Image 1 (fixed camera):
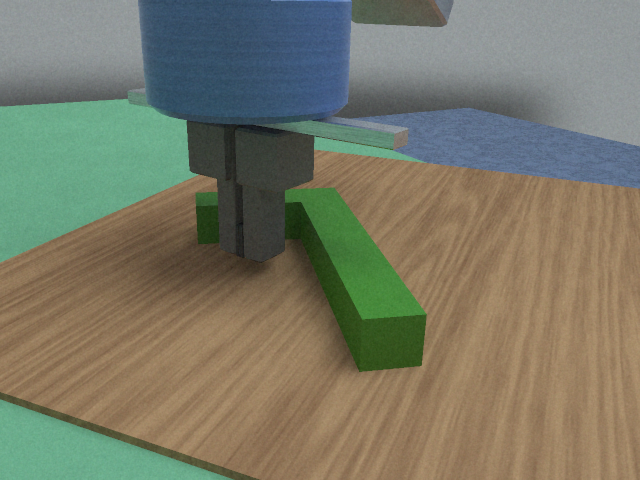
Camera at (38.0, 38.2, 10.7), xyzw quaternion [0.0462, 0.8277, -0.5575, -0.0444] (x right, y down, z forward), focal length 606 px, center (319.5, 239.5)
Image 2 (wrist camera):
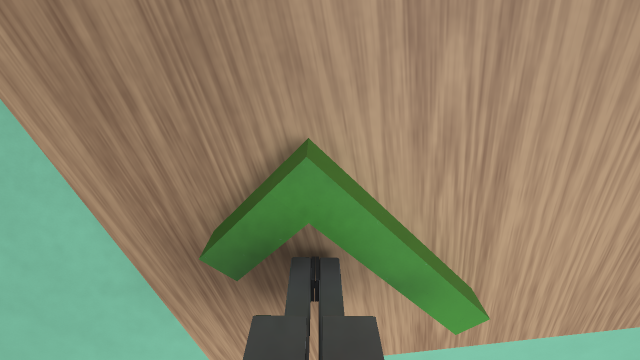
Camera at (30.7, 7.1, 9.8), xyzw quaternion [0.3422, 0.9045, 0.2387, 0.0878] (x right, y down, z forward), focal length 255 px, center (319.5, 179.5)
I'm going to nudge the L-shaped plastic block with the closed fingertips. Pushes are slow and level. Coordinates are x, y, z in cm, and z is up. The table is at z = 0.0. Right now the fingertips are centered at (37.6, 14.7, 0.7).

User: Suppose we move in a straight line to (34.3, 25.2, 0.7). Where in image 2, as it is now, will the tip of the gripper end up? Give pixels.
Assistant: (469, 331)

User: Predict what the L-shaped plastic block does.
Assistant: It slides along with almost no turn.
